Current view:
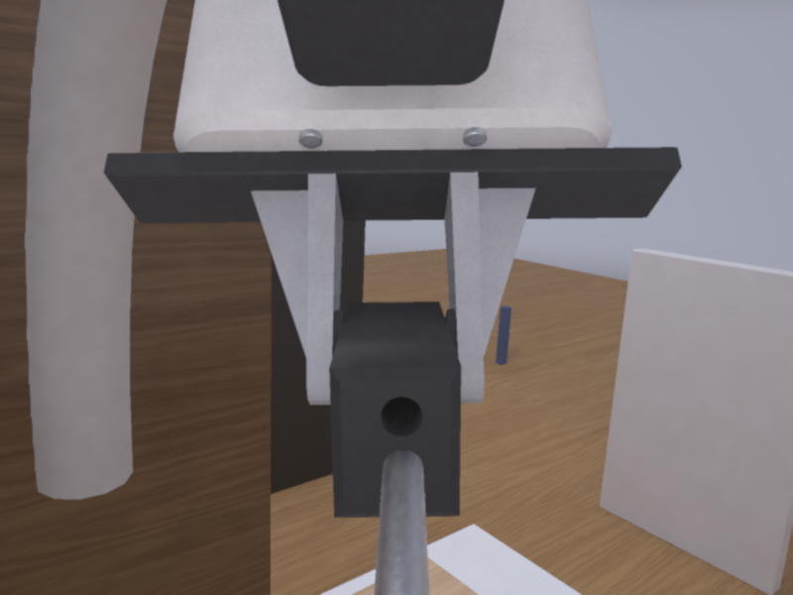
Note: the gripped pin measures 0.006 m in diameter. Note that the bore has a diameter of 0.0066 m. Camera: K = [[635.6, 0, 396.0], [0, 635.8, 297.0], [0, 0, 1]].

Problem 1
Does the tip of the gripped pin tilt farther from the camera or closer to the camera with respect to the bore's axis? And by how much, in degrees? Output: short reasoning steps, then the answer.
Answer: If it were straight, the gripped pin would be seen about 27° from end-on
It's seen about 29° from end-on
Its tail end leans 29 - 27 = 2° farther from the camera, so its tip points closer to the camera
=> Closer, 2°
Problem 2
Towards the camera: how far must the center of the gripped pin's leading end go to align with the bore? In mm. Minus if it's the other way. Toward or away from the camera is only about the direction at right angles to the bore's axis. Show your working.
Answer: Tip at (403, 468), bore at (401, 416)
Gap along the axis ≈ 5.8 mm
Pushed straight in, it lands at (402, 451)
Its miss has a component of 34.4 px farther from the camera
Scale that way ≈ 5.99 px/mm
Offset = 34.4 / 5.99 = 5.7 mm
=> 5.7
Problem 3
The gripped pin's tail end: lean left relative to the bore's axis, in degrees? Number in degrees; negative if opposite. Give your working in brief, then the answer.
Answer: Tip at (403, 468)
20 mm back along its center line: (402, 553)
If it were straight, that would be at (405, 547)
The difference has a component of 3.6 px left
At about 8.51 px/mm, that's 3.6 / 8.51 = 0.4 mm
Its tail end leans asin(0.4 / 20) = 1° that way, so its tip points right
=> 1
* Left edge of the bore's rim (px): (380, 417)
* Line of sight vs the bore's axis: 22°
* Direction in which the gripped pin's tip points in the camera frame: [0.01, -0.24, 0.97]
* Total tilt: 3°
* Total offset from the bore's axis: 5.7 mm
